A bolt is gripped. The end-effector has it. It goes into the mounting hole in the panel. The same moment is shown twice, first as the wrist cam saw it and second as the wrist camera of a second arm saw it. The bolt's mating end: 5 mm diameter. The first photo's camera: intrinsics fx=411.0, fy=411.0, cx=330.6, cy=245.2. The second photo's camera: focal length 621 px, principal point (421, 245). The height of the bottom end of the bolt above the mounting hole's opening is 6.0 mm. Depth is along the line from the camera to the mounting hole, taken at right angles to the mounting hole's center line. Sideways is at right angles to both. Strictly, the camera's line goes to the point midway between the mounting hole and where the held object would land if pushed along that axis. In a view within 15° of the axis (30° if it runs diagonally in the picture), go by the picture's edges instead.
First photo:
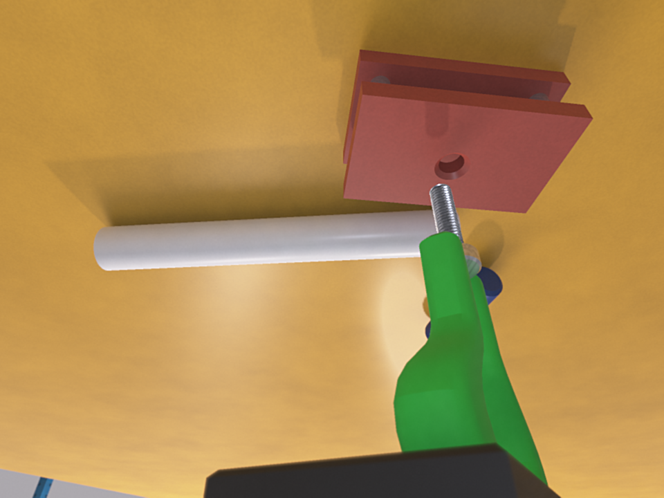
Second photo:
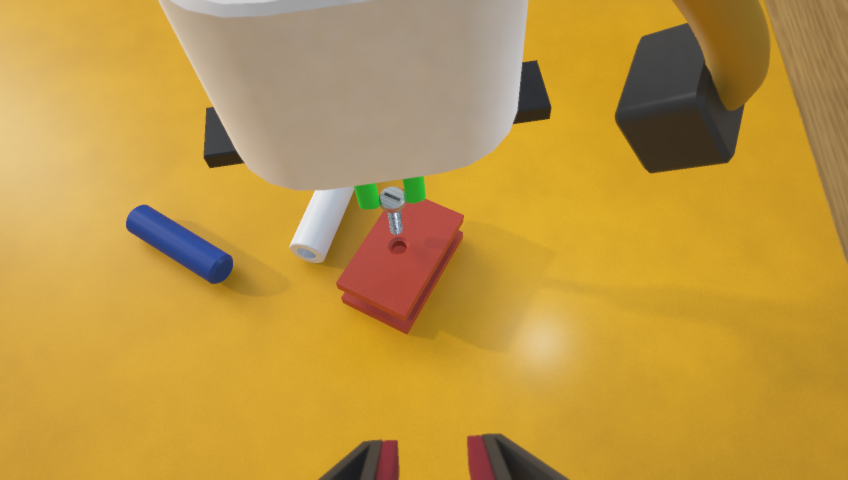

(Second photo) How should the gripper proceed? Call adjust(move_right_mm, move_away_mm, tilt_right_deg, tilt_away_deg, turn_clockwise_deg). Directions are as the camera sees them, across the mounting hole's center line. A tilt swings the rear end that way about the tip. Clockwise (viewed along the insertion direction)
adjust(0.1, -3.9, 0, 0, 0)

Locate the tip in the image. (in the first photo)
(440, 190)

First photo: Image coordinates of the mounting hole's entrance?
(452, 166)

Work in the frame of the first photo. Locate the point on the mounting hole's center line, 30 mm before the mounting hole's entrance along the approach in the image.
(478, 270)

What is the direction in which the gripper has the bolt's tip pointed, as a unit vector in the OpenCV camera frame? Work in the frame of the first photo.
[0.01, -0.79, 0.61]

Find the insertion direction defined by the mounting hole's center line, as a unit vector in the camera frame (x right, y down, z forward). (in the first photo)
[0.01, -0.79, 0.61]

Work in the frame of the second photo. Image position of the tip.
(396, 229)

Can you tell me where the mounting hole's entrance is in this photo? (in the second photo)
(398, 246)

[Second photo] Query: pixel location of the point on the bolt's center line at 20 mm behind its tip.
(392, 201)

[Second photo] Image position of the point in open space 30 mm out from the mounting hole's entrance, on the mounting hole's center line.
(393, 204)

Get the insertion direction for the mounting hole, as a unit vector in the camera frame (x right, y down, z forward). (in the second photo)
[0.03, 0.49, 0.87]

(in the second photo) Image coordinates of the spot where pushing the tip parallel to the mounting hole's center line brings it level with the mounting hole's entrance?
(397, 237)

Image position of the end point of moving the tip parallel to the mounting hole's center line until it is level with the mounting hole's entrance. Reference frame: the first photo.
(436, 173)

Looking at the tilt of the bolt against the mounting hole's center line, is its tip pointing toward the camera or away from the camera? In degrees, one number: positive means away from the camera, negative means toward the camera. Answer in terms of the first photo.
0
